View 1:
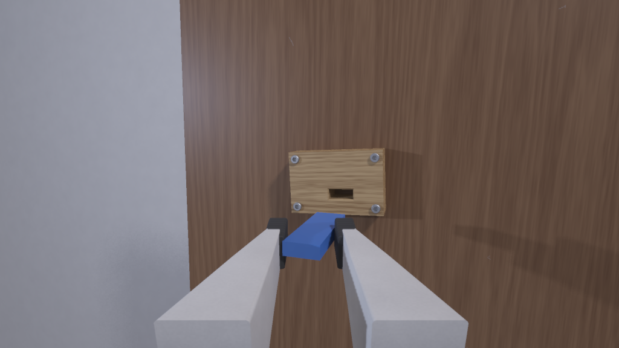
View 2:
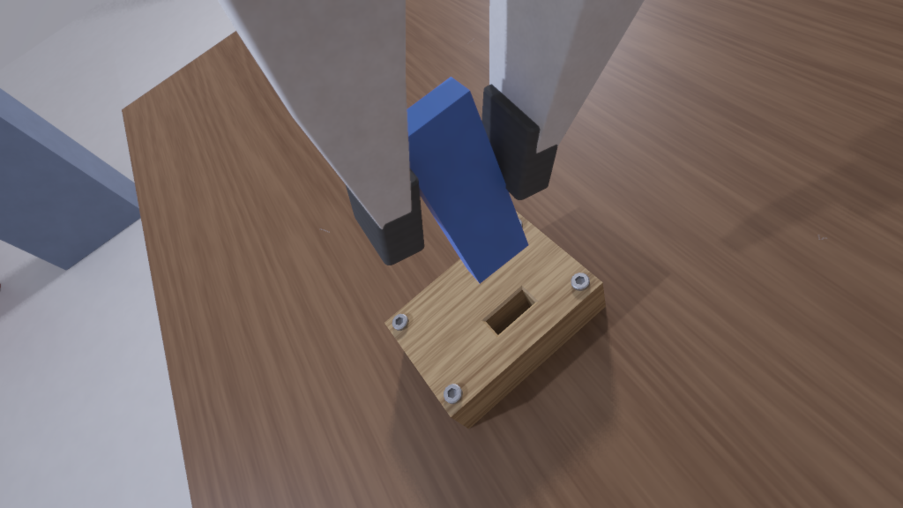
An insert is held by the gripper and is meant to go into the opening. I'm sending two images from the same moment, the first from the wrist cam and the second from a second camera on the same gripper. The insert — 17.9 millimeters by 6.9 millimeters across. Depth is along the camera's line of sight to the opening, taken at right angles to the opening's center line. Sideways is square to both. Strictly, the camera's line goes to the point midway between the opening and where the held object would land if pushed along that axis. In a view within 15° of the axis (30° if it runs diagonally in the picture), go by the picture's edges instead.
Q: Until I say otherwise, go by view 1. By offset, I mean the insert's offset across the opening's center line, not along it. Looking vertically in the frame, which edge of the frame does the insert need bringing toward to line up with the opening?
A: The top edge
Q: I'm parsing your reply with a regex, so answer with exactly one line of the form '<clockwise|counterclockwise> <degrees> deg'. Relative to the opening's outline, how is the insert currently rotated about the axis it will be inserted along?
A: clockwise 2.8 deg
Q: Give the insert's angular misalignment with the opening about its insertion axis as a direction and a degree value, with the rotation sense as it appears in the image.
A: clockwise 2.8 deg
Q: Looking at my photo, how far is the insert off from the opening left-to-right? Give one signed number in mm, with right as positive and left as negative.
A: +3 mm
